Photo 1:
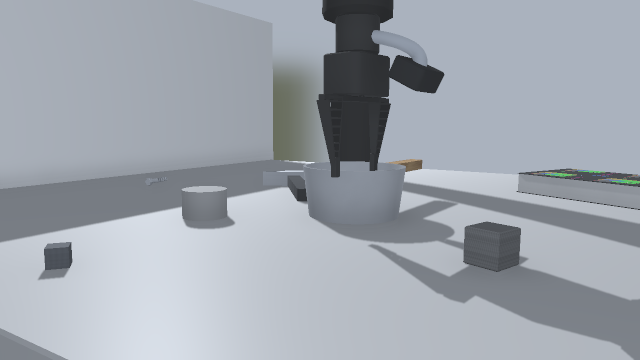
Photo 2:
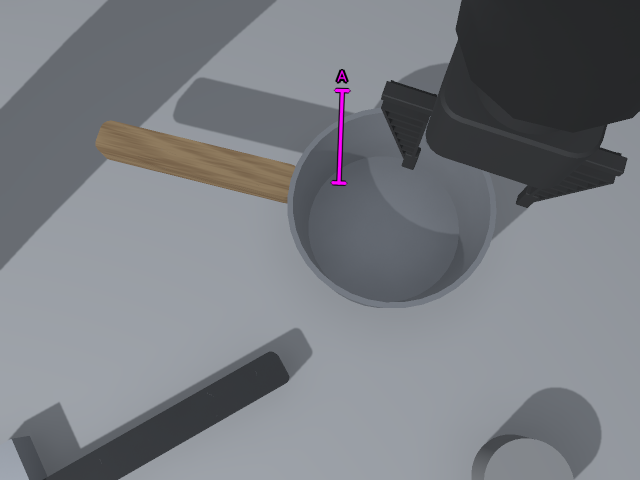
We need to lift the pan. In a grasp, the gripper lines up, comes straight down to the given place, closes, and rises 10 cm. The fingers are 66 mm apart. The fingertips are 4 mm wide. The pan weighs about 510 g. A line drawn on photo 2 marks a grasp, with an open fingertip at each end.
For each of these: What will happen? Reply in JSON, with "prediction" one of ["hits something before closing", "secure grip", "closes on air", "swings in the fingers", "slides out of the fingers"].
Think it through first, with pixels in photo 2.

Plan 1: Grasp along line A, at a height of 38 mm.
Open fingertips: [338, 183] and [342, 90]
Way in: clear.
The fingers overlap it by 24 mm from their tips.
Width at the pads: 9 mm
Once gripped, the pads press on it about 25° from head-on.
Weight: about 510 g
Center of mass: [373, 216], 55 mm horizontally from the middle of where it's gripped
That's more twist than the pads can resist.
Answer: {"prediction": "swings in the fingers"}
